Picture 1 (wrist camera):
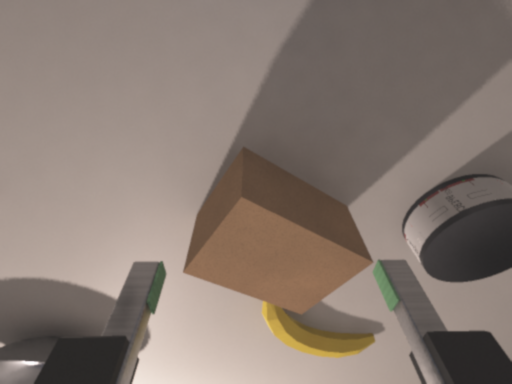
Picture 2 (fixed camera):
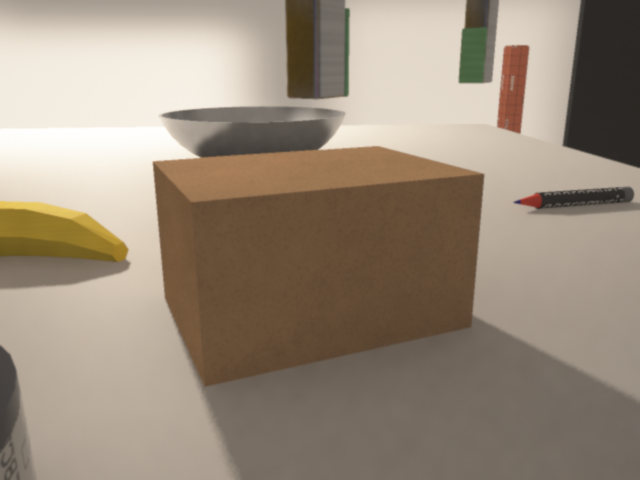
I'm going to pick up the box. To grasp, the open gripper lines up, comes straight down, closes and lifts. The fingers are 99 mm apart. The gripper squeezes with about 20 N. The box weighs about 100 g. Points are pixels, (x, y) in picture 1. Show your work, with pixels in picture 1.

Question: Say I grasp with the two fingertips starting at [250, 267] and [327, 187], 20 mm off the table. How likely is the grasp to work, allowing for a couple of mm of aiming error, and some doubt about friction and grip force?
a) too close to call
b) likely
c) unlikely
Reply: Way in: clear.
The fingers overlap it by 37 mm from their tips.
Width at the pads: 72 mm
Once gripped, the pads press on it head-on.
Weight: about 100 g
Center of mass: [274, 235], 10 mm horizontally from the middle of where it's gripped
The pads can hold that.
Answer: b
